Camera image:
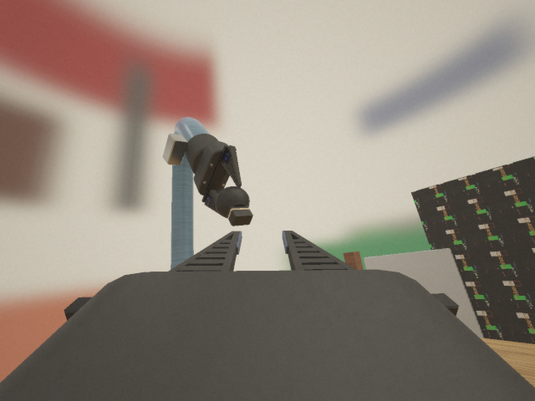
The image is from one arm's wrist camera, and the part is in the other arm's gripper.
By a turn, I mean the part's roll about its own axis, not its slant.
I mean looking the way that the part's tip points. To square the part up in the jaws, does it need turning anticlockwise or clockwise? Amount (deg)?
8° anticlockwise
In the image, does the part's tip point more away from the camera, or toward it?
Toward
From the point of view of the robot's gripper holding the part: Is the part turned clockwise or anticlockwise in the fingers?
Clockwise
